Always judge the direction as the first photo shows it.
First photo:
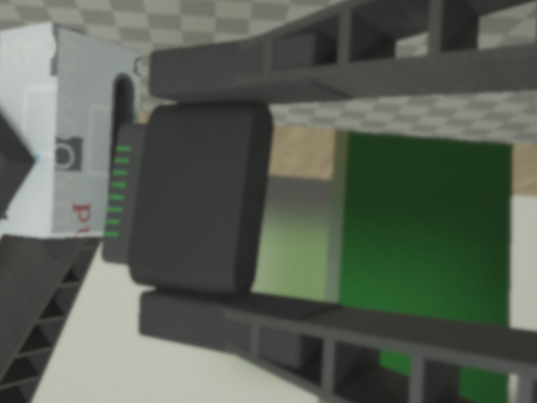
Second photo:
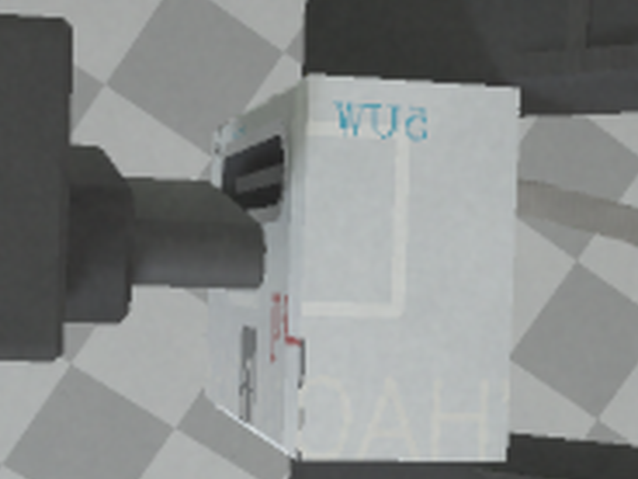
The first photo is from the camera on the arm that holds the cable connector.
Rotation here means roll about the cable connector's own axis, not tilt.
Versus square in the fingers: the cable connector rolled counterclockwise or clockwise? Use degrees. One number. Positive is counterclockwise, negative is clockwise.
-9

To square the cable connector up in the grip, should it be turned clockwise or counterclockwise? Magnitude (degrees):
9° counterclockwise
